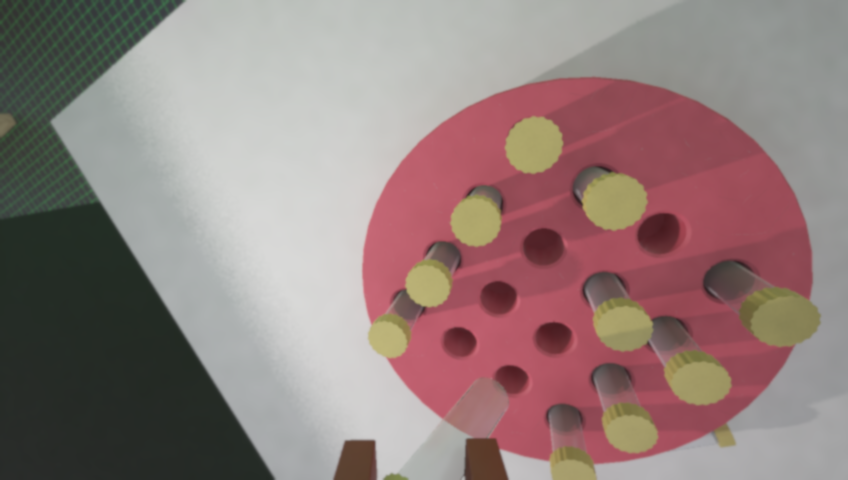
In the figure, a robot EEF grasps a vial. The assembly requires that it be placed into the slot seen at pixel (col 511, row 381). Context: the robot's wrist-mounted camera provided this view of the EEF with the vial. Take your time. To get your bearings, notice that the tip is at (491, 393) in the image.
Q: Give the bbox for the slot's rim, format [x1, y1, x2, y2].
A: [494, 366, 529, 395]

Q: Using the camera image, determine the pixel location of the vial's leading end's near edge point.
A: (492, 379)

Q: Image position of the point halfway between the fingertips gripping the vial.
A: (420, 458)

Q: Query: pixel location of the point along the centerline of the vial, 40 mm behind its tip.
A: (432, 473)

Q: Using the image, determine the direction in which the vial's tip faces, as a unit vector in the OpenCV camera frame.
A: [0.58, -0.25, 0.78]

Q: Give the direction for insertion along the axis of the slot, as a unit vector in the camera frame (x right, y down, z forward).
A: [0.25, -0.29, 0.92]

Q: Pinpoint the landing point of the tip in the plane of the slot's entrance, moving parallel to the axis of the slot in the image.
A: (497, 329)

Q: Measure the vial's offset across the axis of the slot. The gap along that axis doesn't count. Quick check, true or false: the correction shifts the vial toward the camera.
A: False

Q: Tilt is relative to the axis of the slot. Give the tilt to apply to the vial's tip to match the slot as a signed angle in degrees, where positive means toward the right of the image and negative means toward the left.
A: -21°

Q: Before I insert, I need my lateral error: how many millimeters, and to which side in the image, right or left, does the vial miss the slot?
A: 8.4 mm, left

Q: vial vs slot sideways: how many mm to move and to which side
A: 8.4 mm, right
